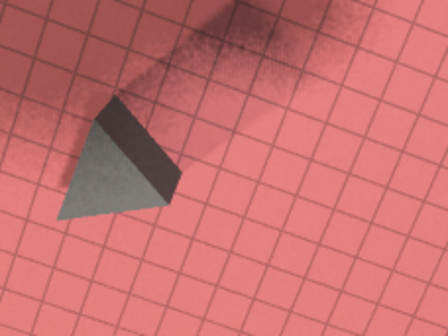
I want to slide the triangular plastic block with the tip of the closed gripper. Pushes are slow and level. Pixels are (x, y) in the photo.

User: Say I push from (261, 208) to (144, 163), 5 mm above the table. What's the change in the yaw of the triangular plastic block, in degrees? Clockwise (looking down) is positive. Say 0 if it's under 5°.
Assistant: 0
